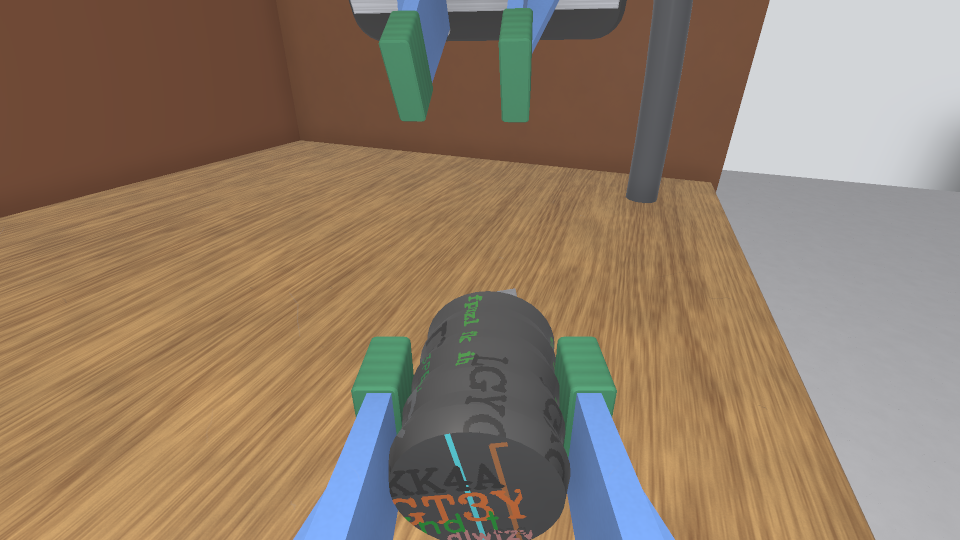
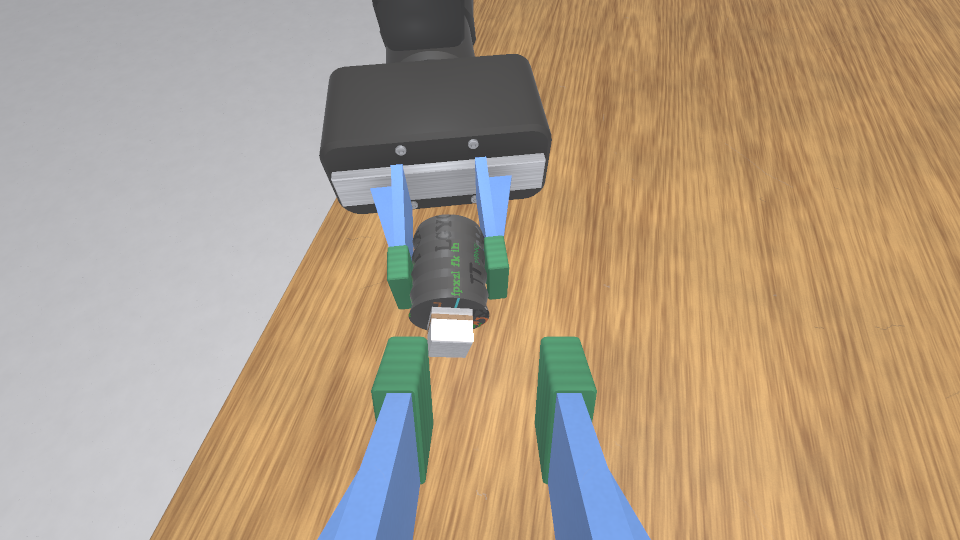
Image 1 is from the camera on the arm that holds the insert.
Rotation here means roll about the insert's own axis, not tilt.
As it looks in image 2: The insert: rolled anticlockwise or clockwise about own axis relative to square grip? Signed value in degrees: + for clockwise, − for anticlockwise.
+13
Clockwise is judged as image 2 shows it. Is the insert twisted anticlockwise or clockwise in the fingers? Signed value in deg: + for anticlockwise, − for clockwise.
-13
